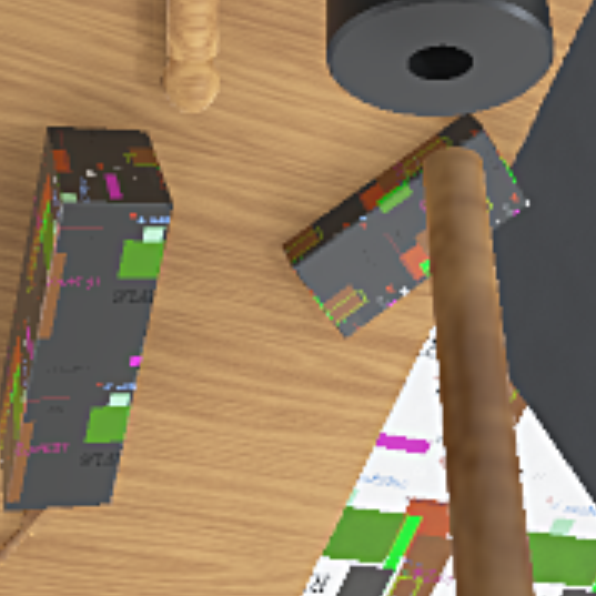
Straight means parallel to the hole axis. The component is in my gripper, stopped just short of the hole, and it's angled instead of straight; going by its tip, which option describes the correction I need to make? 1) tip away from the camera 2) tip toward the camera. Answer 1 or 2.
2

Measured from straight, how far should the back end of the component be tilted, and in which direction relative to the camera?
8°, away from the camera

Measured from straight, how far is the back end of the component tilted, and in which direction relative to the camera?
8°, toward the camera

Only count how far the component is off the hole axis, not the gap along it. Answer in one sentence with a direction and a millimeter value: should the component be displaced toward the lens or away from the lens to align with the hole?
It should be displaced 1.7 mm toward the lens.
